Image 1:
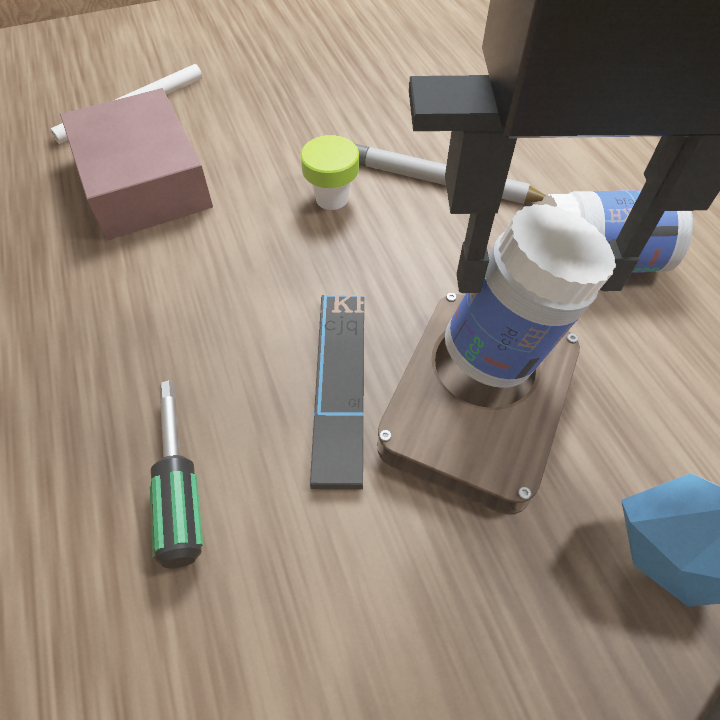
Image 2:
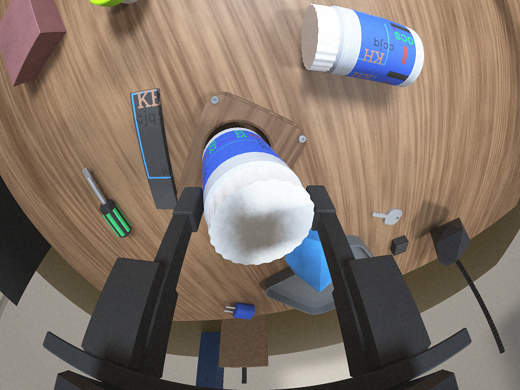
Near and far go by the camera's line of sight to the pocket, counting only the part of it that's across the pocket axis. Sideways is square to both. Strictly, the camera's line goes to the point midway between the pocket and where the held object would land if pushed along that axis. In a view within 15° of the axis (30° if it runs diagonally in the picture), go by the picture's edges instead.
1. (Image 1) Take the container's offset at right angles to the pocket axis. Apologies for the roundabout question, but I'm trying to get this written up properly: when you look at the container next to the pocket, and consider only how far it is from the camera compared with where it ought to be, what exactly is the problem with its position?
It's too far from the camera
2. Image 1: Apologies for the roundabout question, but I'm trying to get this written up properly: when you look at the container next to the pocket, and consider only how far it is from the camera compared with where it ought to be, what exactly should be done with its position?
Move it closer to the camera
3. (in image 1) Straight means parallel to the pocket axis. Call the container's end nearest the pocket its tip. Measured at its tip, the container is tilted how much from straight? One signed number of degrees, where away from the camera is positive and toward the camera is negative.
-7°
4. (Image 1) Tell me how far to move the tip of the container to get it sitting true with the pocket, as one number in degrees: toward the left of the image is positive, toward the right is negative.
-12°
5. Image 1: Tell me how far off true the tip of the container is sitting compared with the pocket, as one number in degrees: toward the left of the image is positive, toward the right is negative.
12°
